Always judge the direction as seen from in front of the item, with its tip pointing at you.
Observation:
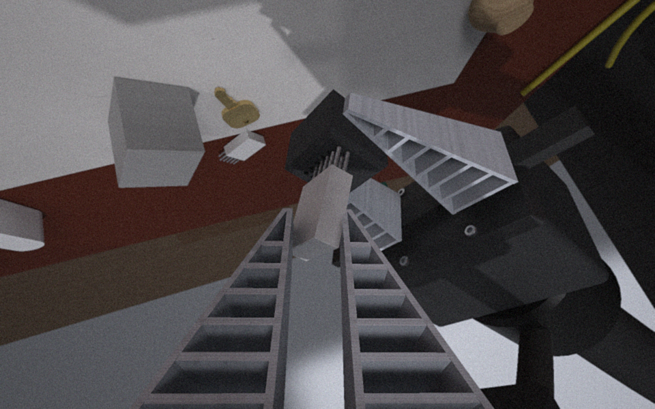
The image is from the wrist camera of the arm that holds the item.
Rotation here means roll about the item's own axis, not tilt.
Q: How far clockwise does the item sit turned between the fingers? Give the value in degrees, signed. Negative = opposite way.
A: -30
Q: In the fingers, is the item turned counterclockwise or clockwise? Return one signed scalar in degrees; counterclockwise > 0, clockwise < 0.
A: 30
